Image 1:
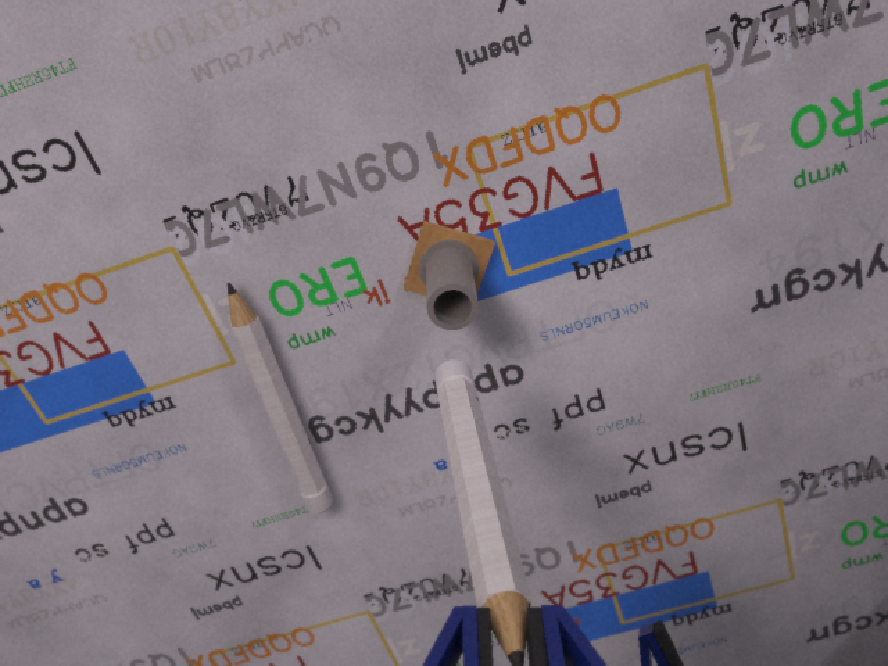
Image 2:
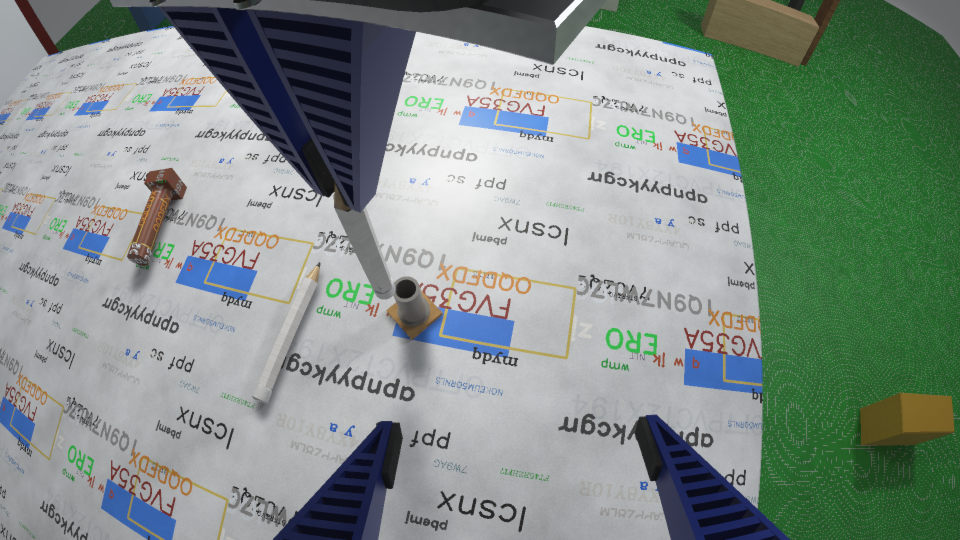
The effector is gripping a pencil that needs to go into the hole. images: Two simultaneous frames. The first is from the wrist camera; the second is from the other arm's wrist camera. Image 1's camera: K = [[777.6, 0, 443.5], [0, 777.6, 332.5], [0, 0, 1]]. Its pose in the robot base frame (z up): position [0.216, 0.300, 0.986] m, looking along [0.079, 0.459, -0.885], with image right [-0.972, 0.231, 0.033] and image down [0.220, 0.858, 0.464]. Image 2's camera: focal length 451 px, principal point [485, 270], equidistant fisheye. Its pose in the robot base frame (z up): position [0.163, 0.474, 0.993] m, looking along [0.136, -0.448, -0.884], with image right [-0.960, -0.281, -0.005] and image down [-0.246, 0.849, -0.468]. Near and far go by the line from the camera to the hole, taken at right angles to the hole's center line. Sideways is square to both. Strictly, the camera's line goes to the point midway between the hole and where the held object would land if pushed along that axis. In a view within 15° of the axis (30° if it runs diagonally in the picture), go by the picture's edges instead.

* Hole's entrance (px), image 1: [452, 307]
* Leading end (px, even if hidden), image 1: [452, 373]
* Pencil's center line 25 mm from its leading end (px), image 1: [465, 431]
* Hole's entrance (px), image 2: [405, 289]
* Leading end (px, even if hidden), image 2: [385, 290]
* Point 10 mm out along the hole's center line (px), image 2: [402, 280]
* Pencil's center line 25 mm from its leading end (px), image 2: [375, 268]
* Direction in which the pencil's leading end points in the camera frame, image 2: [-0.04, 0.40, 0.91]
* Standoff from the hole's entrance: 17.5 mm
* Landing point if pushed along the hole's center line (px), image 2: [392, 305]
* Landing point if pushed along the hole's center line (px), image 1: [450, 342]

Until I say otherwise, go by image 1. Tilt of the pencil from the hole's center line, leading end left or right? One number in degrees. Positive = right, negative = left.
-4

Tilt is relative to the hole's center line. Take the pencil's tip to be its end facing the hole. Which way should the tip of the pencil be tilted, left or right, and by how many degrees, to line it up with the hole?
Right, 4 degrees

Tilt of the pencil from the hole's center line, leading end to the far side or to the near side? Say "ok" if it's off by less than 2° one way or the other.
Near side

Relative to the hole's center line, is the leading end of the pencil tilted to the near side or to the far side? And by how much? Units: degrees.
3° to the near side

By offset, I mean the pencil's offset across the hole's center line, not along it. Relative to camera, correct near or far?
Near

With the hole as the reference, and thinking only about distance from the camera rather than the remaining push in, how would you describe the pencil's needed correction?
Closer to the camera

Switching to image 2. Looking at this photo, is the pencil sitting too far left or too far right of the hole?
It's sitting too far left.

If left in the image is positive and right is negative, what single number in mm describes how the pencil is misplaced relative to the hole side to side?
+9.3 mm
